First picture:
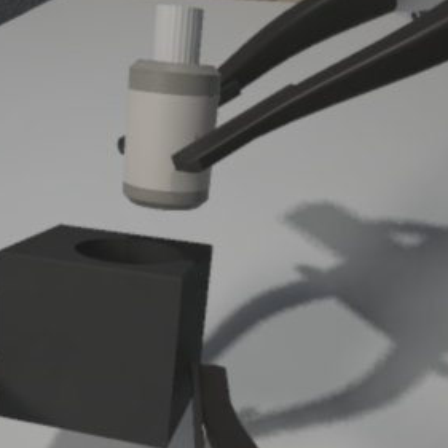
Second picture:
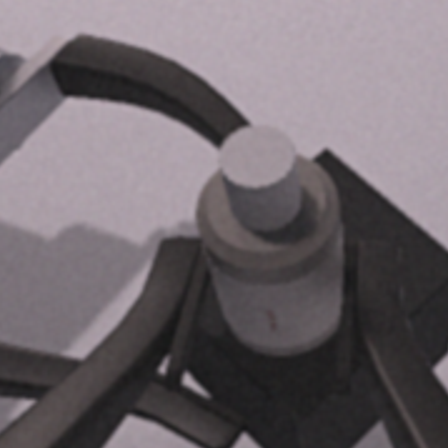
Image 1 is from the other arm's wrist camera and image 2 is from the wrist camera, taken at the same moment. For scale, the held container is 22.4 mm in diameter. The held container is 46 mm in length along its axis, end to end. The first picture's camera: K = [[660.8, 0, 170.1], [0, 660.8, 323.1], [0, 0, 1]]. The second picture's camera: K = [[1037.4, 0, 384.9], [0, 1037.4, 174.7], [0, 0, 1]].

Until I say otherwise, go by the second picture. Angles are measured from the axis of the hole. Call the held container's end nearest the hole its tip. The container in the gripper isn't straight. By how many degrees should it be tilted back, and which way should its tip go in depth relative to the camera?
2°, tip away from the camera
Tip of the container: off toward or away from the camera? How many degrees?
Toward, 2°
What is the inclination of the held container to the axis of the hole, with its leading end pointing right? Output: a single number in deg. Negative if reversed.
2
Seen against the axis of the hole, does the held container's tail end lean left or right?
Left
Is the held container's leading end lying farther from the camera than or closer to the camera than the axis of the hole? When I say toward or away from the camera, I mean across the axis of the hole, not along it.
Closer
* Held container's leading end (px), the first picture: (165, 202)
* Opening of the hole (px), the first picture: (129, 250)
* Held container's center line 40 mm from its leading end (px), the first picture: (178, 36)
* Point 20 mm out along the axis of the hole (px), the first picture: (134, 172)
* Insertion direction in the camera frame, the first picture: [-0.08, 0.94, 0.33]
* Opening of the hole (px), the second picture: (290, 286)
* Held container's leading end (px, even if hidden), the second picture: (285, 303)
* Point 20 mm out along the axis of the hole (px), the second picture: (285, 235)
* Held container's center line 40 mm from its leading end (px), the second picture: (261, 179)
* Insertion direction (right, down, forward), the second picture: [-0.03, 0.54, 0.84]
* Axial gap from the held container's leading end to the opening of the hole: 12 mm
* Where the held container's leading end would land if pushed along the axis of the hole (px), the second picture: (289, 331)
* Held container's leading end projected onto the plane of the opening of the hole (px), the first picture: (161, 248)
